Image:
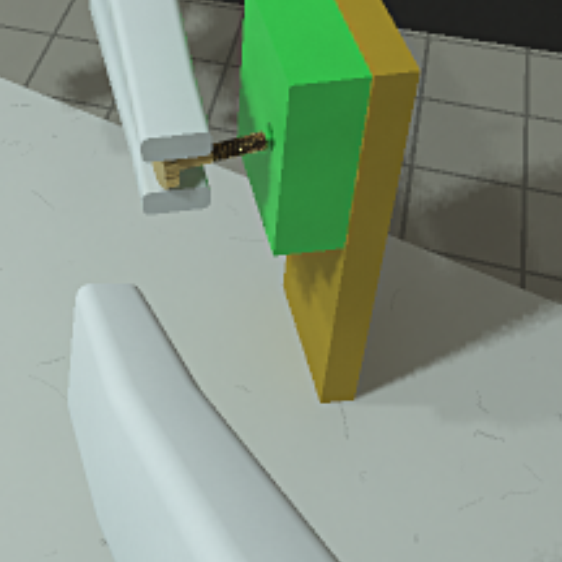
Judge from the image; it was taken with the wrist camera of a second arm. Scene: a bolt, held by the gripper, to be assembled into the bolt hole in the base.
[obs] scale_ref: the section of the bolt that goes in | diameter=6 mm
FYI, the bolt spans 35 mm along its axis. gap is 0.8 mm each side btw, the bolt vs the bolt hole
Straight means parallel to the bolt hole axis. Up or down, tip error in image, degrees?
Up 7°
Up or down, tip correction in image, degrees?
Down 7°
